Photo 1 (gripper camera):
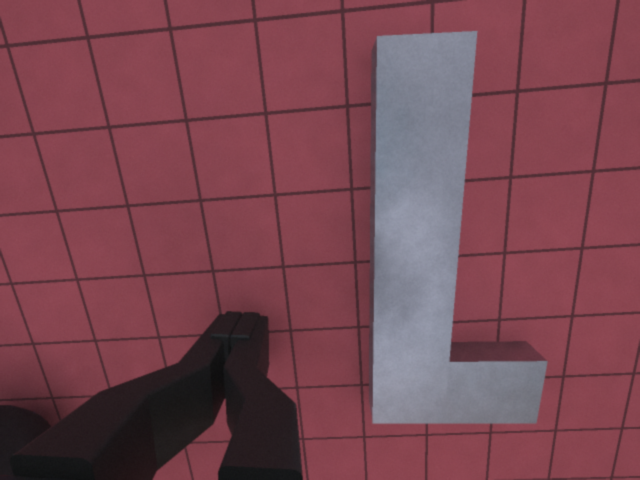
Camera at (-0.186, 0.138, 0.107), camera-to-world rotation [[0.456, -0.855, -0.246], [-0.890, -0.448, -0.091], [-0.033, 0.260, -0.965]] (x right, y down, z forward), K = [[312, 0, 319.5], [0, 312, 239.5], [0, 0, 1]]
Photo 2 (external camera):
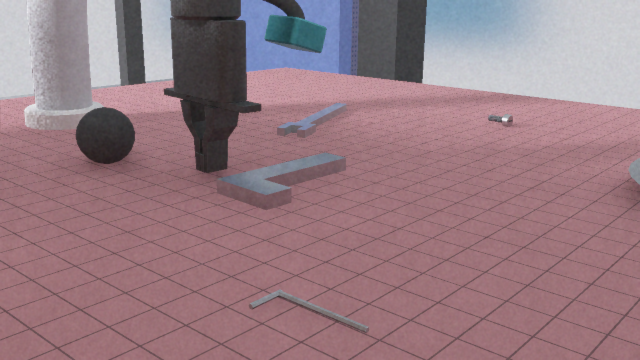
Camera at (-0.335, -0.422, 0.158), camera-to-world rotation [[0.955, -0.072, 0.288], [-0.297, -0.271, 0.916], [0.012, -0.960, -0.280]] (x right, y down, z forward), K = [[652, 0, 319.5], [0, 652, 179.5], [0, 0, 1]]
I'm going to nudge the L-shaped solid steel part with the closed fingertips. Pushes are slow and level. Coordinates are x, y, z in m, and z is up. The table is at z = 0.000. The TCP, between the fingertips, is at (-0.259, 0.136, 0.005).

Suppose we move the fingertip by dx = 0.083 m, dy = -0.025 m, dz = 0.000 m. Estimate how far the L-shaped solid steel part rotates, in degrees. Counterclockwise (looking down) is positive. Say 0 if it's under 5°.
-20

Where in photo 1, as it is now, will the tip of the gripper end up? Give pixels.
(422, 169)
